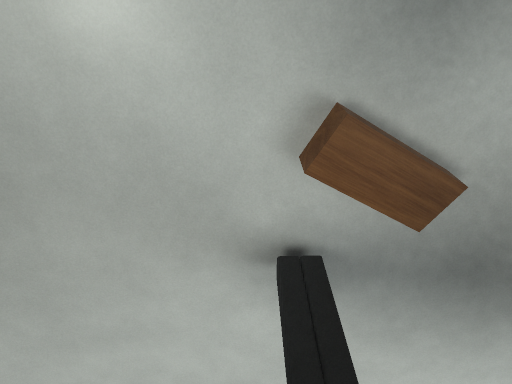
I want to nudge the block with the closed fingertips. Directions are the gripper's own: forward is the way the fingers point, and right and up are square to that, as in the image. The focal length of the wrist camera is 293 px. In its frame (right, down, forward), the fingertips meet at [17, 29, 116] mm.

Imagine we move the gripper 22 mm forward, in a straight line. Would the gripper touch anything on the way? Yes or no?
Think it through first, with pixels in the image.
Path of the gripper's tip: [298, 265] to [291, 230]
Height above the table: 5 mm to -16 mm
After 6 mm, a finger hits the table at [299, 246].
Answer: Yes
